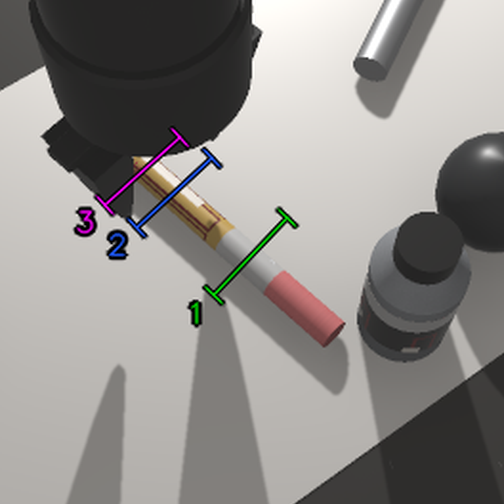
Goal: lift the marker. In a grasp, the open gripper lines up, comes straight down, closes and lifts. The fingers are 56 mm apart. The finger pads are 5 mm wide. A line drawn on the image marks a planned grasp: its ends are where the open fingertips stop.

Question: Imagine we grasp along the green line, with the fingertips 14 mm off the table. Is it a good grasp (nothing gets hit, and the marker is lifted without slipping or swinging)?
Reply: No.
